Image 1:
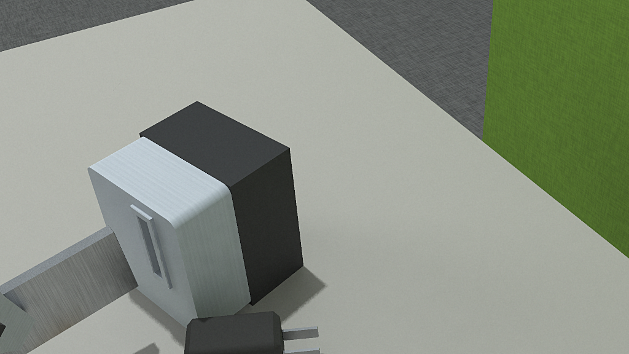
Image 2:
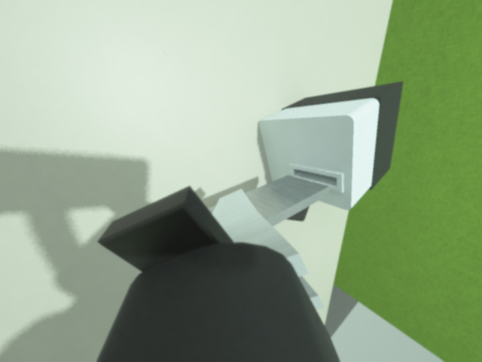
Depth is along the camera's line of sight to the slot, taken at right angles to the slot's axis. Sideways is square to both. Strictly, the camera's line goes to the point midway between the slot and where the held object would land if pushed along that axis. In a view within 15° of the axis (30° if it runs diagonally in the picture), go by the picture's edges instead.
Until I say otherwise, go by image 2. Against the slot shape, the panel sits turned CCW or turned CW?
CCW
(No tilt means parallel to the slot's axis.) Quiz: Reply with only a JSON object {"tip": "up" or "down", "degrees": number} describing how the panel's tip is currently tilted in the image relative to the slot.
{"tip": "down", "degrees": 10}
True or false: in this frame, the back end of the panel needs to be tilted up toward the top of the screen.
False
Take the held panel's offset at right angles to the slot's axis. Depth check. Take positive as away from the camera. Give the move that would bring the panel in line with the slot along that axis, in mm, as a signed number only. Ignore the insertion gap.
+3.9
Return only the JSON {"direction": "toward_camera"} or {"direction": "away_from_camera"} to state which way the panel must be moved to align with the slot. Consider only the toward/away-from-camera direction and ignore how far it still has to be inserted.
{"direction": "away_from_camera"}
